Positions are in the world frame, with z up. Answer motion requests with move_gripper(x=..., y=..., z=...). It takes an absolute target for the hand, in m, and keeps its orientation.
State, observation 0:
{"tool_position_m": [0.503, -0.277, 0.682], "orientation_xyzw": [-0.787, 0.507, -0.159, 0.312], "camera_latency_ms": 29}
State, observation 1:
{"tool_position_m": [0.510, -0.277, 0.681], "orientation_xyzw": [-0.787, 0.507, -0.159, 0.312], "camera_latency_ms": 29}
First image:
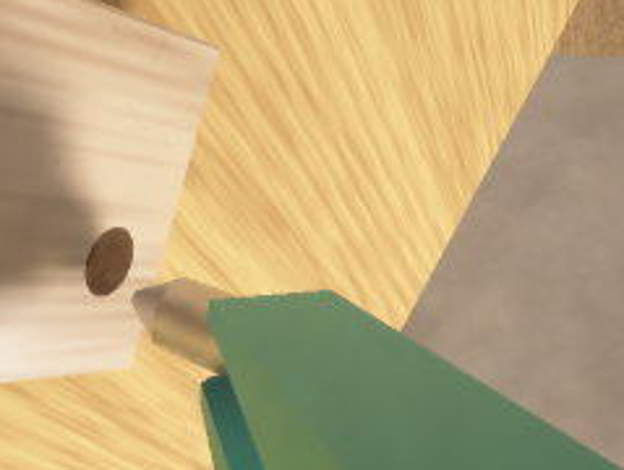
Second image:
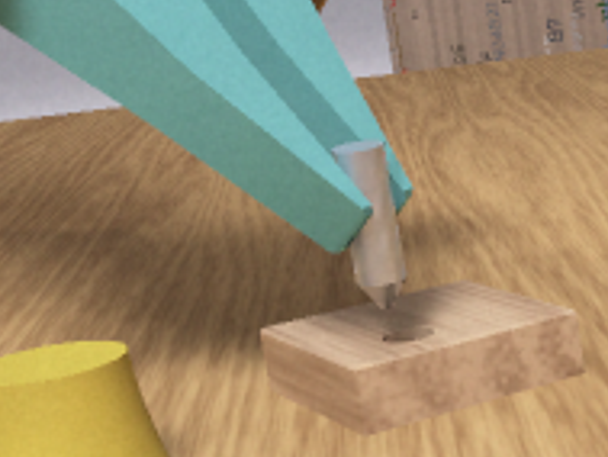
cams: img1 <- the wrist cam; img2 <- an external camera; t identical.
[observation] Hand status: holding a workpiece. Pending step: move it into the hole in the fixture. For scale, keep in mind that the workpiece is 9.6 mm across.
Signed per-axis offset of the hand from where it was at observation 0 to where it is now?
[0.007, 0.000, -0.001]
